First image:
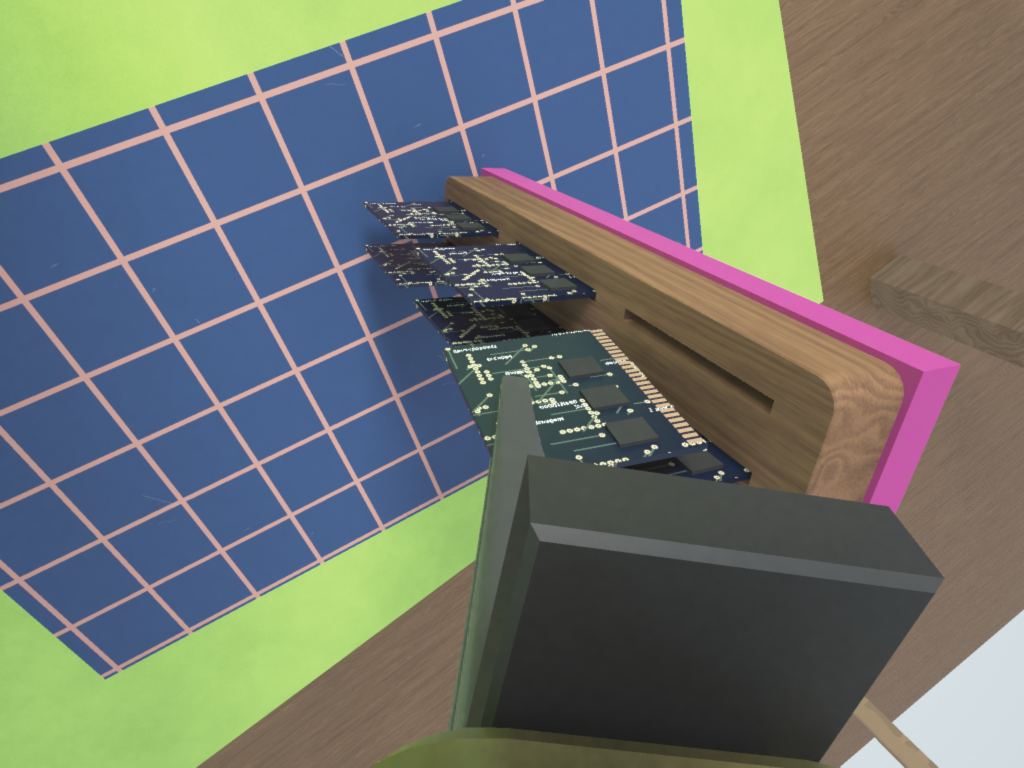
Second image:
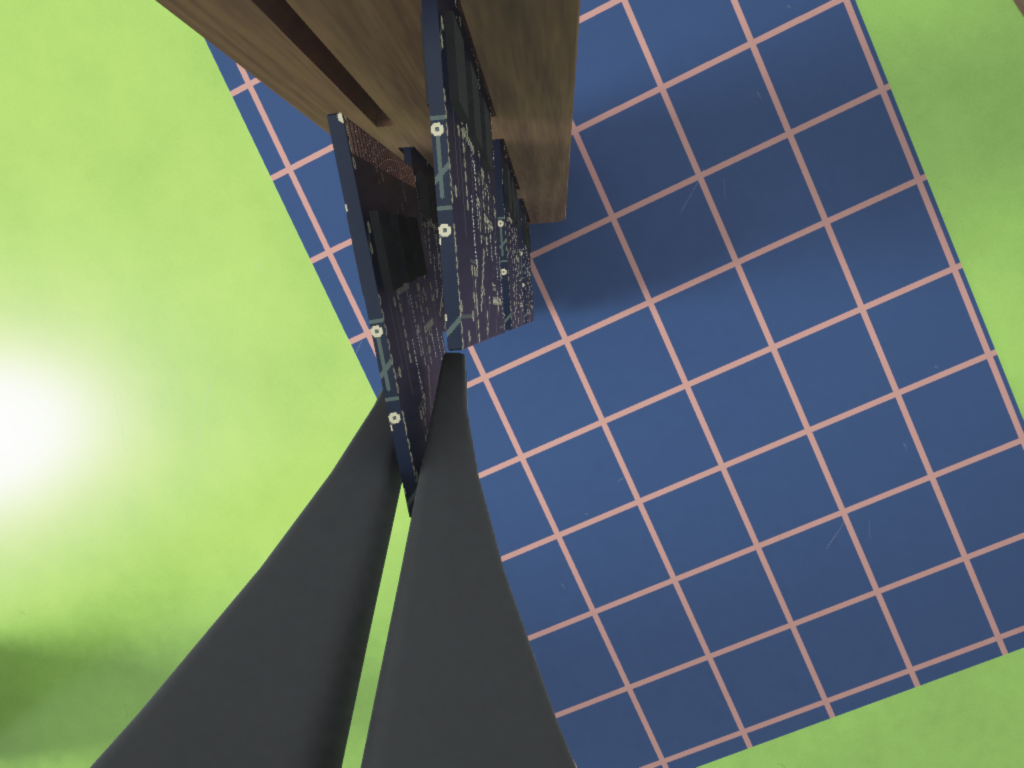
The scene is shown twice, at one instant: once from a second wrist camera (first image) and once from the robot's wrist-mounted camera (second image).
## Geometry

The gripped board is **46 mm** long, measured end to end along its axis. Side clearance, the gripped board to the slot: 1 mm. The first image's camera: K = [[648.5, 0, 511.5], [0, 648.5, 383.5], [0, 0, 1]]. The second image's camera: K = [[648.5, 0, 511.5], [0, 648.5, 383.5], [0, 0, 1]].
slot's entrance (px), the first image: (688, 354)
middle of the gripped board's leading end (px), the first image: (647, 381)
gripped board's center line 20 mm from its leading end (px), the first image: (573, 392)
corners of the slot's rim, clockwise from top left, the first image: (625, 308), (774, 400), (769, 414), (623, 319)
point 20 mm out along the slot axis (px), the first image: (622, 363)
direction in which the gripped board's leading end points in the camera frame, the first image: [0.95, -0.14, 0.28]
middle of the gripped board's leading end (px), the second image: (381, 147)
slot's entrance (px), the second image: (334, 70)
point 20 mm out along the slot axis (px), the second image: (347, 211)
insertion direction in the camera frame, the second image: [-0.07, -0.99, -0.11]
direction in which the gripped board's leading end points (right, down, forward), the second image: [-0.15, -0.96, -0.22]
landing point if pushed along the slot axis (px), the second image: (374, 66)
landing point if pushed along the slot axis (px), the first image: (683, 375)
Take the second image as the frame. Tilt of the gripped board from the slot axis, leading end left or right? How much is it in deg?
left, 6°
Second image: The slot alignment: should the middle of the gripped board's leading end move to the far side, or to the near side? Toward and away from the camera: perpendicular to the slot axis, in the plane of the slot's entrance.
far side
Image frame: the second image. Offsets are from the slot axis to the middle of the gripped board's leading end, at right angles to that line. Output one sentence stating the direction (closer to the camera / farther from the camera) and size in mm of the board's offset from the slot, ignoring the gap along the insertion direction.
The board is 1.7 mm closer to the camera.
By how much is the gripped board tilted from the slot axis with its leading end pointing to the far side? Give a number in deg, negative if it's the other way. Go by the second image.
-6
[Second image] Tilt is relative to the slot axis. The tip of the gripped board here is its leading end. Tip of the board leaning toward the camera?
Yes
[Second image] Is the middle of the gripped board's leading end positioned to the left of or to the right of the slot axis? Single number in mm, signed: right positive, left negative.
5.8
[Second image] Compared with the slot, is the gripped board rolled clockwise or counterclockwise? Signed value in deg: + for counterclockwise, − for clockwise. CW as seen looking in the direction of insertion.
-4
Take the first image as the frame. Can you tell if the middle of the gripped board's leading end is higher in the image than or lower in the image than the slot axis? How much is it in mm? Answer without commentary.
lower, 5.2 mm
